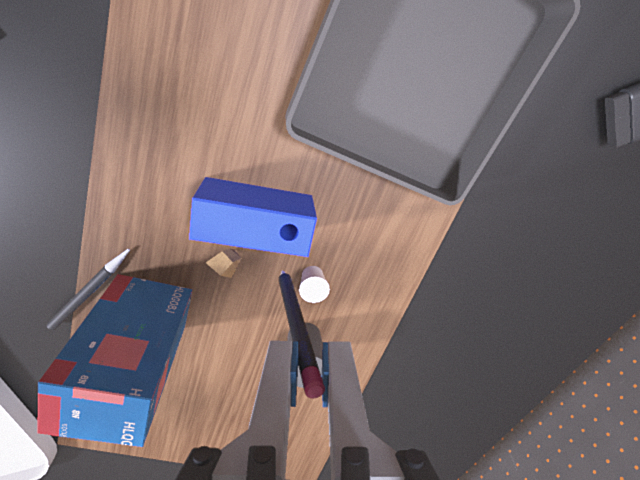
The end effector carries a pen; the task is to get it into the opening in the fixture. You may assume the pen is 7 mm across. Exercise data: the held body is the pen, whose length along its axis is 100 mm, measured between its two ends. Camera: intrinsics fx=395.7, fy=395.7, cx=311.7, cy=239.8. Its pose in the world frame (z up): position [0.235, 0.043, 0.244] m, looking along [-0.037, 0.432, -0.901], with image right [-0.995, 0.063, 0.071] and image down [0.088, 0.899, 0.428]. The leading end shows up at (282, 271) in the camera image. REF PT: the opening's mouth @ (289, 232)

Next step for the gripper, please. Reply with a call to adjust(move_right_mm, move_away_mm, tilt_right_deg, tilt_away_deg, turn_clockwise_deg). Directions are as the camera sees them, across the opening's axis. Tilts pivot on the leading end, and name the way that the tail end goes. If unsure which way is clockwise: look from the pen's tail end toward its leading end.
adjust(4.2, -20.2, -6, 6, 0)
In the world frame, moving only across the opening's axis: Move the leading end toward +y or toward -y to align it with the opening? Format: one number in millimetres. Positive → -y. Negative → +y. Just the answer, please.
19.8
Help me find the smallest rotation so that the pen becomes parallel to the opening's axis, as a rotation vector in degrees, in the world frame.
[-5, 7, 0]
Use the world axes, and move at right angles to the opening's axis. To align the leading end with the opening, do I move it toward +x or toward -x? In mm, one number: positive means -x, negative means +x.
5.6
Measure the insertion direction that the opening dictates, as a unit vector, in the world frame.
[0.00, 0.00, -1.00]
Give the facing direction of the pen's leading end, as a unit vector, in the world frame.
[0.11, 0.09, -0.99]
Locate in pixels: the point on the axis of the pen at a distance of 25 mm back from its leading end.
(287, 291)
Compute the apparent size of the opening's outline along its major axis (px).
19
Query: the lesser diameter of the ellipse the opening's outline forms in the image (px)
17
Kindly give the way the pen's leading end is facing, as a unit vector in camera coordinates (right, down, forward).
[-0.18, -0.33, 0.93]
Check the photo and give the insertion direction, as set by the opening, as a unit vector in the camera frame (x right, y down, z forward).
[-0.07, -0.43, 0.90]
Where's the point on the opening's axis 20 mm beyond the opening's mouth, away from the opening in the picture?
(289, 248)
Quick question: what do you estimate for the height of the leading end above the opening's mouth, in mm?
8.2
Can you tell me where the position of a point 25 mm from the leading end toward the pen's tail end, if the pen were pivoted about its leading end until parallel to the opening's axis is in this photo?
(282, 295)
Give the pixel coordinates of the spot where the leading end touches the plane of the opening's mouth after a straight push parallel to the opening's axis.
(282, 264)
